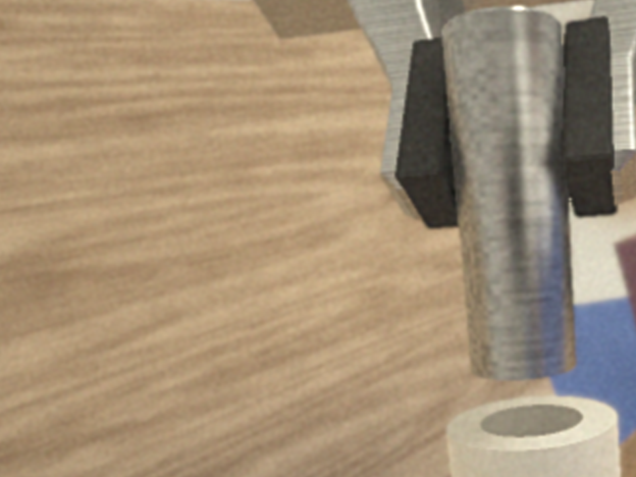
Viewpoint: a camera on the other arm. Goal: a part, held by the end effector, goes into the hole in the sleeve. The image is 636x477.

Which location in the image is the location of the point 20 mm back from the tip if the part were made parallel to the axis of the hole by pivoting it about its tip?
(513,237)
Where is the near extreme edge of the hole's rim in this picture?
(533,436)
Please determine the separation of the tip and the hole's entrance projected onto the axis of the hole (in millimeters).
9.5 mm
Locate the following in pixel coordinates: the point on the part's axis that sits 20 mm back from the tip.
(515,237)
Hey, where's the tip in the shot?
(523,366)
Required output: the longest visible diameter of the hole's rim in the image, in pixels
104 px
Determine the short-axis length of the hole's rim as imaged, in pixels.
32 px
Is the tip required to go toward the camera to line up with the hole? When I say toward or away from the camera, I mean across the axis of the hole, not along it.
no
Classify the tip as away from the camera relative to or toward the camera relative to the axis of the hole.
toward
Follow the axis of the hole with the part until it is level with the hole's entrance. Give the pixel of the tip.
(528,424)
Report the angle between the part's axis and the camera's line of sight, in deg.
76°
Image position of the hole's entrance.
(531,419)
